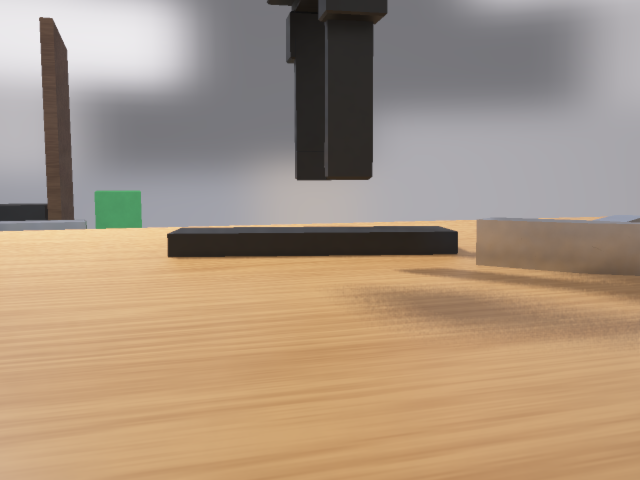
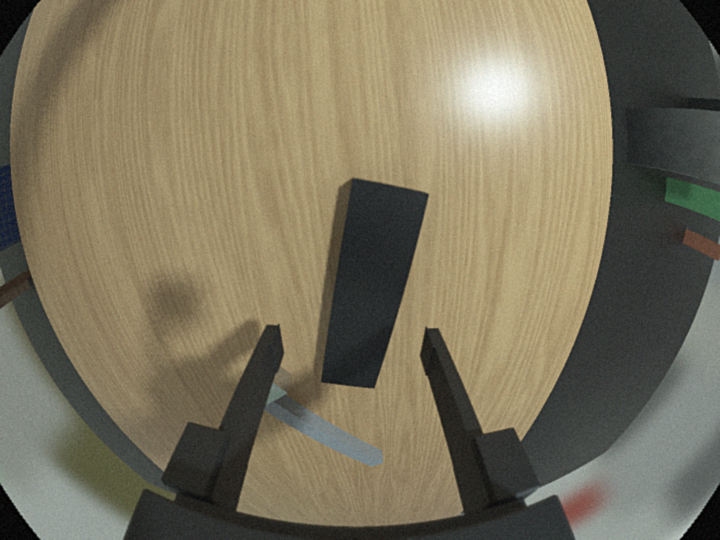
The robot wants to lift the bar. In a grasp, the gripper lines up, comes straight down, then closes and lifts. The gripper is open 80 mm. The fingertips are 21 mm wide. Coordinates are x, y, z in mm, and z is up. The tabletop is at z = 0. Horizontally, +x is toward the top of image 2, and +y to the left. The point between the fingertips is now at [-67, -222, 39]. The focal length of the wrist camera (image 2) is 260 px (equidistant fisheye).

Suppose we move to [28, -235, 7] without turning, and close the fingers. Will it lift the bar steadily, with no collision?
No.

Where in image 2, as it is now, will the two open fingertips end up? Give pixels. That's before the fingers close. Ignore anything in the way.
[303, 159] and [443, 165]
